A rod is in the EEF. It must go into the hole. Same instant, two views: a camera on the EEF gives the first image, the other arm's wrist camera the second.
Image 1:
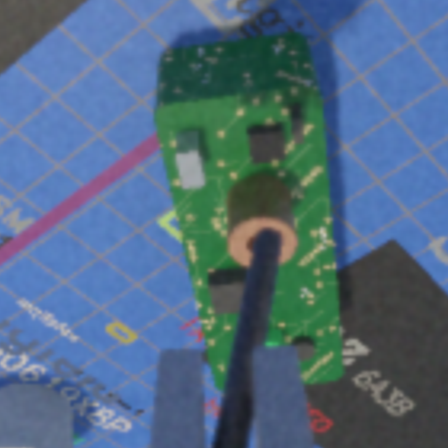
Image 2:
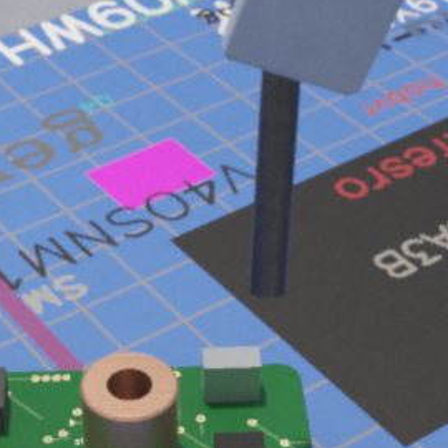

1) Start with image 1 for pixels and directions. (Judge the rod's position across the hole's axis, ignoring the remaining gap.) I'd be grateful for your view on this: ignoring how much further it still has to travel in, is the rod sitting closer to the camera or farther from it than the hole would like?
closer
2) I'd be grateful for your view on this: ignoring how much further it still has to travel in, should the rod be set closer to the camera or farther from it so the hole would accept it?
farther
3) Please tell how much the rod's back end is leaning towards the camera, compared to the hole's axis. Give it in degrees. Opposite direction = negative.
1
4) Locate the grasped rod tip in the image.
(269, 237)
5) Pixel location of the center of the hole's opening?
(262, 244)
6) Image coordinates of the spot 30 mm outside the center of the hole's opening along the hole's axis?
(273, 357)
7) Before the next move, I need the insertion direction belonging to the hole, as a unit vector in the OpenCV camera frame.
[-0.03, -0.59, 0.80]
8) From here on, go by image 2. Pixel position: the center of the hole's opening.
(129, 384)
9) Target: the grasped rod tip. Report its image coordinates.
(267, 289)
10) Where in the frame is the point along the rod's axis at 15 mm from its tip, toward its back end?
(273, 191)
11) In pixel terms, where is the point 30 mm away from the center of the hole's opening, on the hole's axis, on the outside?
(125, 224)
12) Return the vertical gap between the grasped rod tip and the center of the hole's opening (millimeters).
19
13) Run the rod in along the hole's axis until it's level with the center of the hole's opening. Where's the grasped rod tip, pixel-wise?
(261, 389)
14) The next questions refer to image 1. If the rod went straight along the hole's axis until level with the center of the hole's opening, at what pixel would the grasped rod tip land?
(262, 171)
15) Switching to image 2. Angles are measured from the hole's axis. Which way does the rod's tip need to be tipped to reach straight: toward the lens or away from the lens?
Away from the lens, by 11°.
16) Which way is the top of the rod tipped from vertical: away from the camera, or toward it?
away
